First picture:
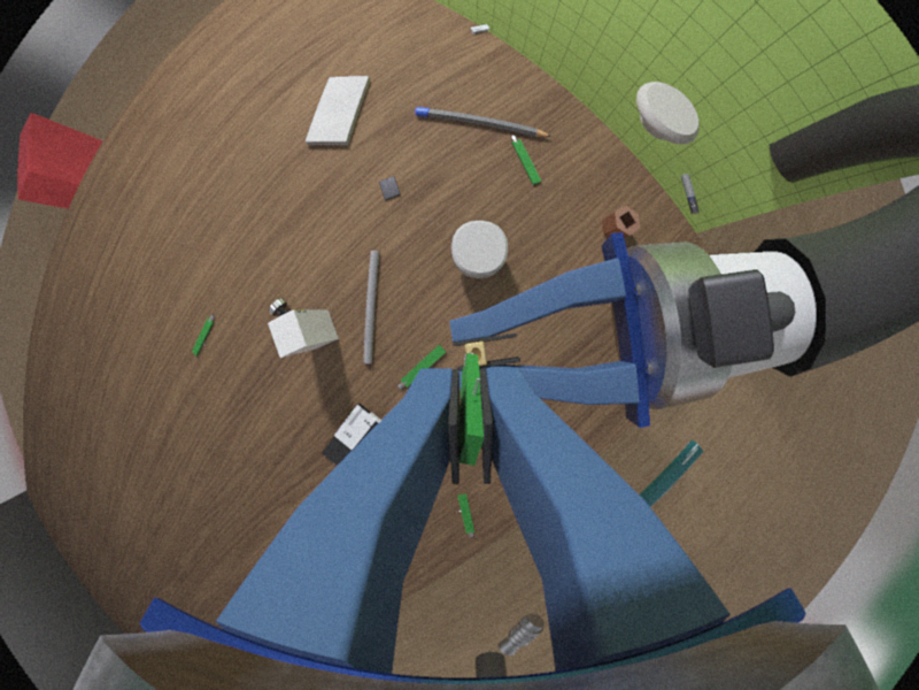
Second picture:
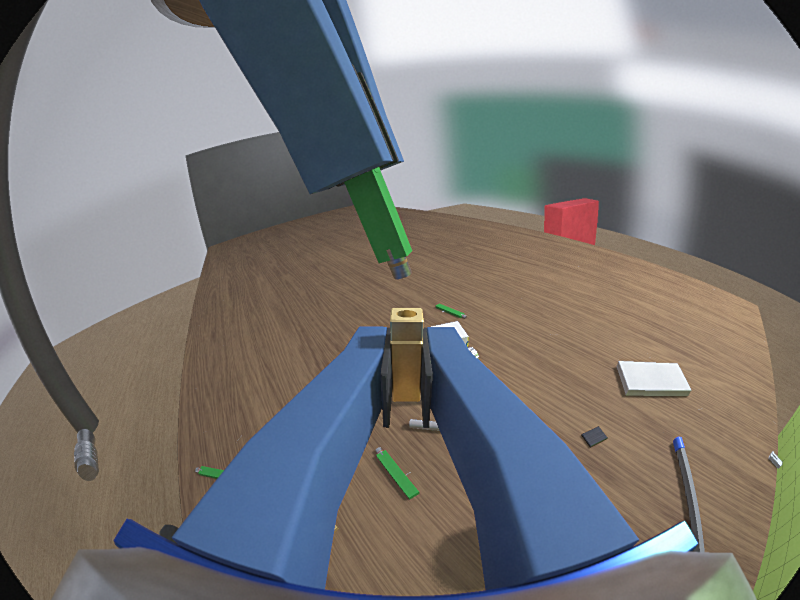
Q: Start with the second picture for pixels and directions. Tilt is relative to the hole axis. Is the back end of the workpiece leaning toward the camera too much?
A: No

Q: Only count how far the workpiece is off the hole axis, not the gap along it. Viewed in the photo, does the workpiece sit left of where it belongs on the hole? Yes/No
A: Yes

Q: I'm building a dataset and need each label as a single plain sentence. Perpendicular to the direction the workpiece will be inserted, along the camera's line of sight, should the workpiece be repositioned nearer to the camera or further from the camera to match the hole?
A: It should be repositioned nearer to the camera.

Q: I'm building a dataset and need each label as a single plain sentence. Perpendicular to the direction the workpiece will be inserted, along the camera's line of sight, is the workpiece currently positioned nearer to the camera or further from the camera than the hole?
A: It is positioned further from the camera.

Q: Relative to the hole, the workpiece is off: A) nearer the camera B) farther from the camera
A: B

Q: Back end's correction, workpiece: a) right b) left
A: a
